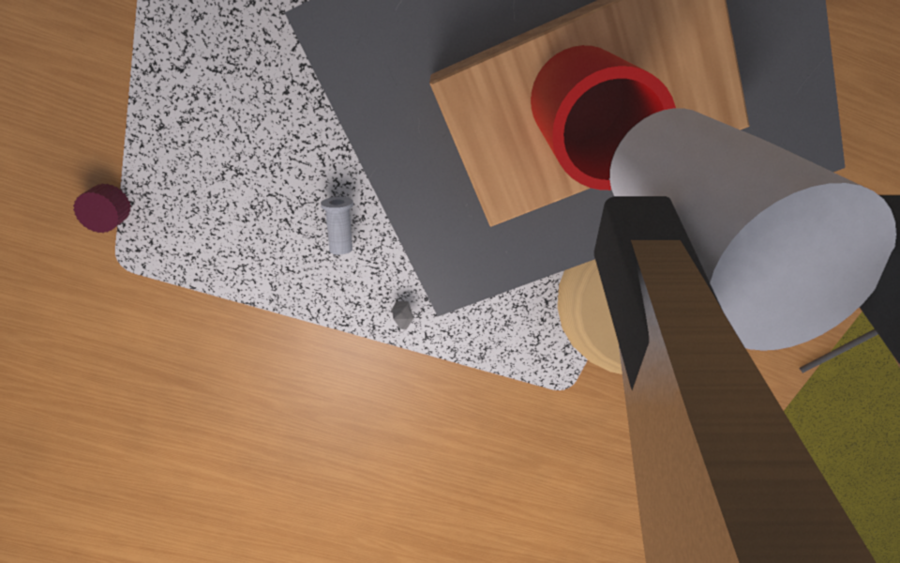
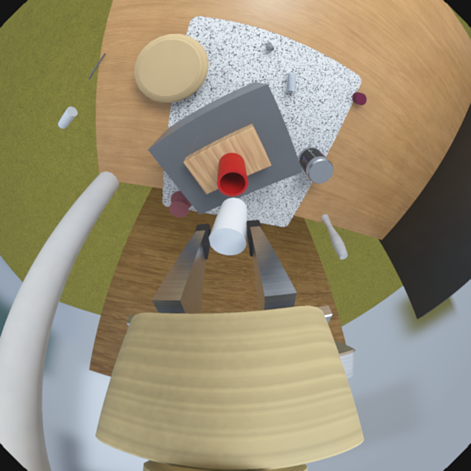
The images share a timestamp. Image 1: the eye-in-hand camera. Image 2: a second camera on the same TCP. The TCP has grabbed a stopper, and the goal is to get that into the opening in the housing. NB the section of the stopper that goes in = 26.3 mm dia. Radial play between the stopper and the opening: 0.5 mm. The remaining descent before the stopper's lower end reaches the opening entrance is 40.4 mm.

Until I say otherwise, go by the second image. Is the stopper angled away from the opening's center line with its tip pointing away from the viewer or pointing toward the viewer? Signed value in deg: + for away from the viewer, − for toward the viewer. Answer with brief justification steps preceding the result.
If it were straight, the stopper would be seen about 38° from end-on
It's seen about 35° from end-on
Its rear end leans 38 - 35 = 3° toward the viewer, so its tip points away from the viewer
=> 3
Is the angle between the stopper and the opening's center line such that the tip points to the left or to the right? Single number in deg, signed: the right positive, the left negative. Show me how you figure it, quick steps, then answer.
Tip at [234, 209]
30 mm back along its center line: [229, 230]
If it were straight, that would be at [235, 232]
The difference has a component of 5.4 px to the left
At about 1.27 px/mm, that's 5.4 / 1.27 = 4.3 mm
Its rear end leans asin(4.3 / 30) = 8° that way, so its tip points to the right
=> 8
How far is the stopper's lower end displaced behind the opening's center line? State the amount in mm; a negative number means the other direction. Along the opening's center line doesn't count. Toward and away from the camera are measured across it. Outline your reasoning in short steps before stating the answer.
The second image: tip at [234, 209], opening at [232, 183]
The first image: tip at [665, 165], opening at [614, 131]
Let g be the gap along the axis, d the offset away from the second image's camera, and s the offset to the right in the second image
s ≈ 0.2 mm
In the second image it looks 23.0 mm out along the axis: 0.51 g + 0.86 d = 23.0
In the first image it looks 12.3 mm out along the axis: 0.35 g - 0.59 d - 0.73 s = 12.3
Solving: g = 40.3 mm, d = 2.8 mm
=> 2.8
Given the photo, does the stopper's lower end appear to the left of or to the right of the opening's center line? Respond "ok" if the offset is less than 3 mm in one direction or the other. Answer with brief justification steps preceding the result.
Tip at [234, 209], opening at [232, 183]
Gap along the axis ≈ 40.4 mm
Pushed straight in, it lands at [232, 185]
Its miss has a component of 0.2 px to the right
Scale that way ≈ 0.94 px/mm
Offset = 0.2 / 0.94 = 0.2 mm
=> ok
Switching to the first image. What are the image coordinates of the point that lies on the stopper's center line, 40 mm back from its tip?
[787, 262]
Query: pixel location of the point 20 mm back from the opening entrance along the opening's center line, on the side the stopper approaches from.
[635, 151]
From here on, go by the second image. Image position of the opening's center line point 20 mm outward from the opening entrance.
[233, 193]
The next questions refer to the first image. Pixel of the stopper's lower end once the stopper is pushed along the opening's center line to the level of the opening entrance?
[615, 120]
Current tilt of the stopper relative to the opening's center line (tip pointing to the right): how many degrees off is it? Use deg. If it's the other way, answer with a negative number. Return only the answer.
-8
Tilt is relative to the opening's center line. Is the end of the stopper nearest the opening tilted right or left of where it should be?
left
